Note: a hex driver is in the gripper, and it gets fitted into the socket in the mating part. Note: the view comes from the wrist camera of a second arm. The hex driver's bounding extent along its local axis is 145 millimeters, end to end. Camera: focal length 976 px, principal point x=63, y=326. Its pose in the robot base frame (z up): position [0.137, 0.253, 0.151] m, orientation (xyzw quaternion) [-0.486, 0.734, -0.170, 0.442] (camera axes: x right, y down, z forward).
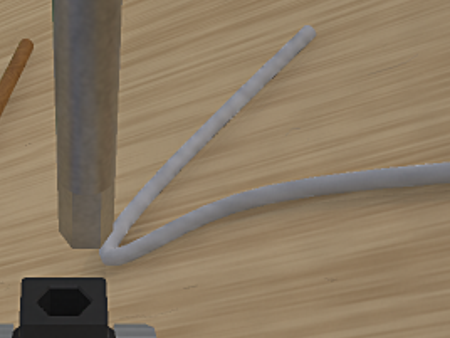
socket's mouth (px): x=63, y=300
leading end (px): x=86, y=232
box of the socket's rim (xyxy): [38, 286, 89, 314]
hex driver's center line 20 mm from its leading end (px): x=86, y=104
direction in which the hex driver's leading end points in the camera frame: [0.02, 0.58, 0.81]
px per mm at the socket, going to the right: 7.9
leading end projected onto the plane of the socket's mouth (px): x=84, y=300
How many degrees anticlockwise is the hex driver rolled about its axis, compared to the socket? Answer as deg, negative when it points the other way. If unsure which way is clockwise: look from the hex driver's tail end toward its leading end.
0
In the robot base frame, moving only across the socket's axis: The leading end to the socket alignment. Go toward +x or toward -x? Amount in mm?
0.4 mm +x
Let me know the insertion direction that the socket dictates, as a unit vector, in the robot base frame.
[0.06, 0.48, -0.87]
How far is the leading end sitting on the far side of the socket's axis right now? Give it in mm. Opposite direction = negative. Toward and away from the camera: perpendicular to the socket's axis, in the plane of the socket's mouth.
0.0
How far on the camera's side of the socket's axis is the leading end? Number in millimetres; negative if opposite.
0.0
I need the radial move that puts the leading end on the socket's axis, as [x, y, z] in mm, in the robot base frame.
[0.4, 2.3, 1.3]
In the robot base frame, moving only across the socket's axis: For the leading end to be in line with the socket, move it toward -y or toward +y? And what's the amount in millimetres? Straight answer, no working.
2.3 mm +y
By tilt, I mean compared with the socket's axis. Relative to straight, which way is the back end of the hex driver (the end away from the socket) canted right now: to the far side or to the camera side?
Camera side
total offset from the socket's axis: 2.7 mm
